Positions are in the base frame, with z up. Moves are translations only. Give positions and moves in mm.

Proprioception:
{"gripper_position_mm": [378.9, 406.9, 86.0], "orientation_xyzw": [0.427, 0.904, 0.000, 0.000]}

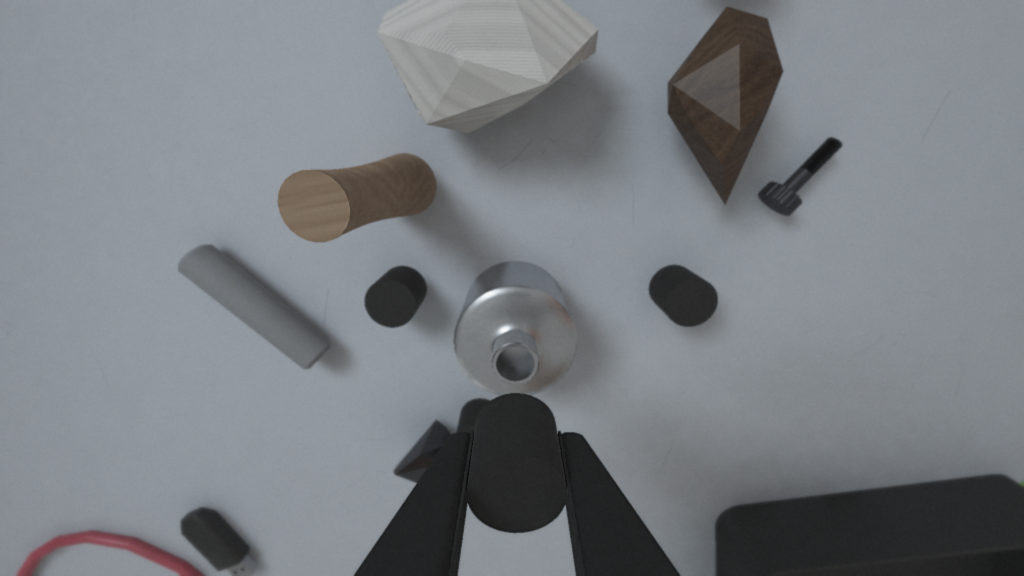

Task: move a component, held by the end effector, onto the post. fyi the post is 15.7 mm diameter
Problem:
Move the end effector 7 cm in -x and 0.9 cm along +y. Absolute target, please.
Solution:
[308.9, 415.9, 86.0]

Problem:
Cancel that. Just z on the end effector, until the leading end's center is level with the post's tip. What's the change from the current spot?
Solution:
[0.0, 0.0, -32.8]
